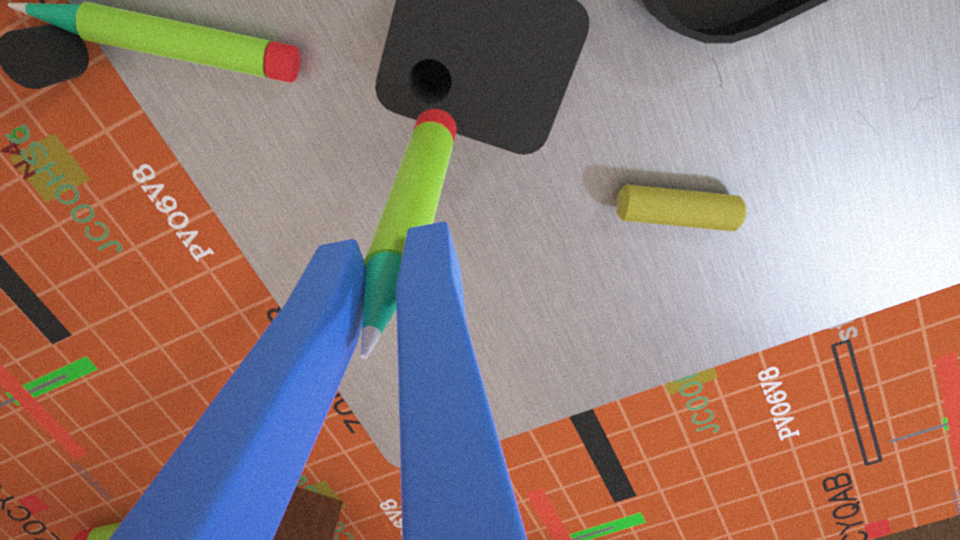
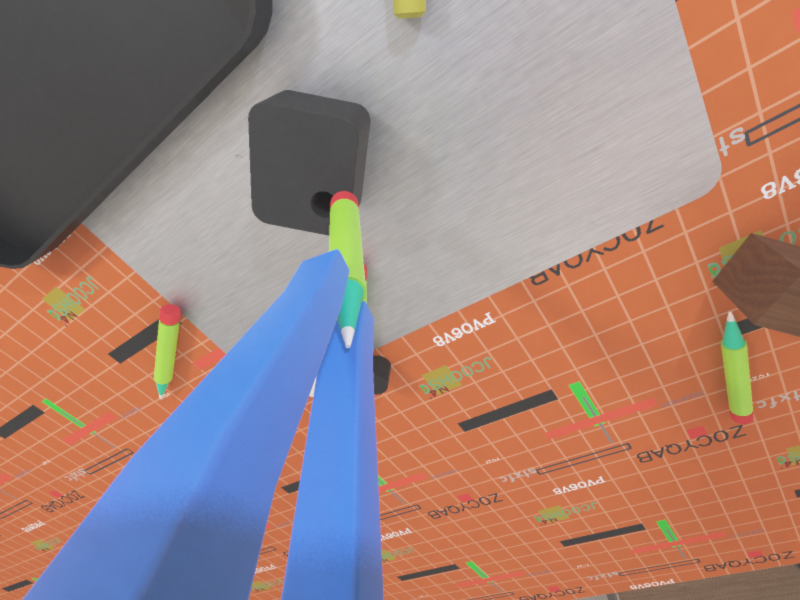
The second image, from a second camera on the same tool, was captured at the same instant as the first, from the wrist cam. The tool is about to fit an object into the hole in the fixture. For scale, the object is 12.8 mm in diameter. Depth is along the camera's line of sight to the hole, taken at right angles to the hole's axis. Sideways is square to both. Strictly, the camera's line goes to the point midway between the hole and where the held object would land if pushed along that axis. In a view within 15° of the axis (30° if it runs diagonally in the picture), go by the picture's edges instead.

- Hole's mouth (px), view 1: [430, 81]
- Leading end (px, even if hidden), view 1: [436, 126]
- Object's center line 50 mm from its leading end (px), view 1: [408, 214]
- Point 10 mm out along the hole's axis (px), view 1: [426, 87]
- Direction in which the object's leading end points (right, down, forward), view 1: [0.09, -0.62, 0.78]
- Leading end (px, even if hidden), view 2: [344, 203]
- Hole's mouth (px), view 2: [324, 204]
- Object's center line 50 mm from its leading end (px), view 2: [345, 257]
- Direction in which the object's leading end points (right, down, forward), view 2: [-0.11, -0.59, 0.80]
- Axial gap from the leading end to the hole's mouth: 7.7 mm
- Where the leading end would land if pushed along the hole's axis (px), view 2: [347, 197]
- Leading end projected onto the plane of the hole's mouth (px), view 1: [438, 120]
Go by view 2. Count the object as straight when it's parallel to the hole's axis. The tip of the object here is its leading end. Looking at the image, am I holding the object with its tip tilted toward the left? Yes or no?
Yes
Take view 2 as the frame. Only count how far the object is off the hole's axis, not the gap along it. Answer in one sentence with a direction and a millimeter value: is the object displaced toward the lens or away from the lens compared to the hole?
It is displaced 10.0 mm toward the lens.
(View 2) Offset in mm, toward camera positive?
10.0 mm
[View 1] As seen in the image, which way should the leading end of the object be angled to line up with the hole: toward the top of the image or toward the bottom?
bottom
